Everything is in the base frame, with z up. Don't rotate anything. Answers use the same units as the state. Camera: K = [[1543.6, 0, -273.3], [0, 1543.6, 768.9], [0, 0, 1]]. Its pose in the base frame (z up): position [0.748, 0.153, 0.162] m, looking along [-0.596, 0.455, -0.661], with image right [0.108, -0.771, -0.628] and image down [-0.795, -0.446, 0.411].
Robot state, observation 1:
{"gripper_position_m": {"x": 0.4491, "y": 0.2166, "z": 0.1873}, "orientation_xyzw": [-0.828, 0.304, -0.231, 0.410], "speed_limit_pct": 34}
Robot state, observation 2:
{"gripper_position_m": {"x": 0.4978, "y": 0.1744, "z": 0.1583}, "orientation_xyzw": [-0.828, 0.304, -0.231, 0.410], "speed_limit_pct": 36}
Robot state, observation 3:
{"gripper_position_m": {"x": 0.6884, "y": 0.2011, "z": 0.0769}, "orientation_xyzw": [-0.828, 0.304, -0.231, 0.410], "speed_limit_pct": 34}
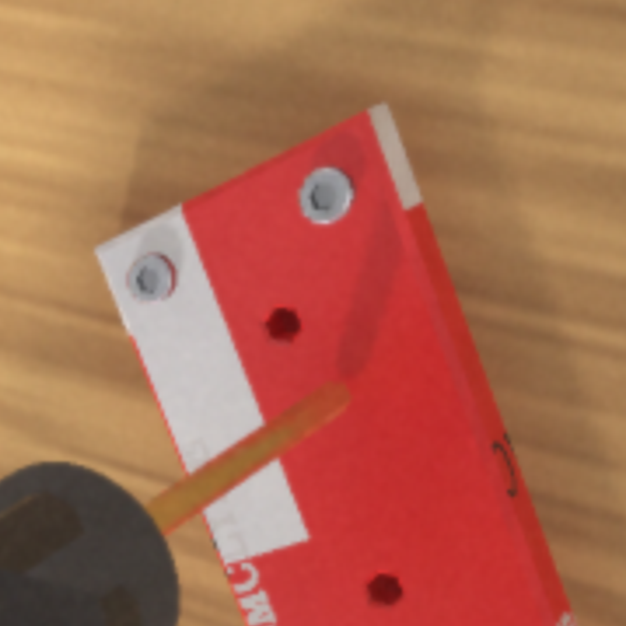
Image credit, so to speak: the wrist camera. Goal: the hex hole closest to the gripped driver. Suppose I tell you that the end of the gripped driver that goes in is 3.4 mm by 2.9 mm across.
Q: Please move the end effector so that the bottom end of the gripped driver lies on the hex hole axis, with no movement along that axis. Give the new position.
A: {"x": 0.6927, "y": 0.2090, "z": 0.0769}

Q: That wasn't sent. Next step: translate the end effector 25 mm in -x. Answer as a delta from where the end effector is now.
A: {"x": -0.0250, "y": 0.0000, "z": 0.0000}

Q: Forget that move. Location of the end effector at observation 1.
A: {"x": 0.4491, "y": 0.2166, "z": 0.1873}
